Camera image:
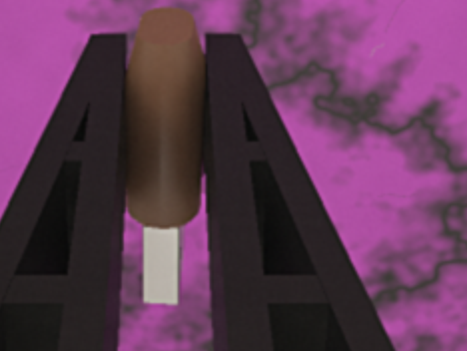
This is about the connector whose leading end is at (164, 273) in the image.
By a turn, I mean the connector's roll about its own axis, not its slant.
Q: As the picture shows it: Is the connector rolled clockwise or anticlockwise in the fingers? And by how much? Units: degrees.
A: 4 degrees clockwise
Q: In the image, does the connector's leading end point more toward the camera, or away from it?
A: Away
